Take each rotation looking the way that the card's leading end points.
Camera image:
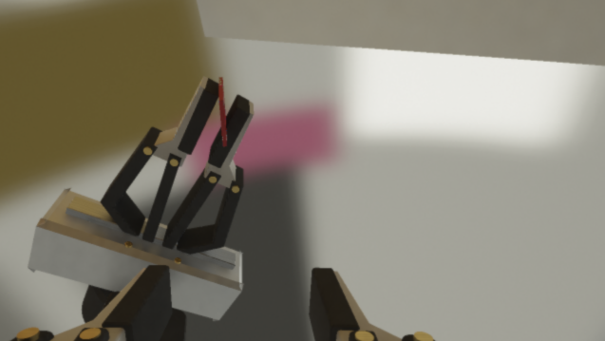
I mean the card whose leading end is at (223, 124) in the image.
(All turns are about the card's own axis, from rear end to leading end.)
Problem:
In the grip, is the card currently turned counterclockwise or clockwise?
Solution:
Clockwise
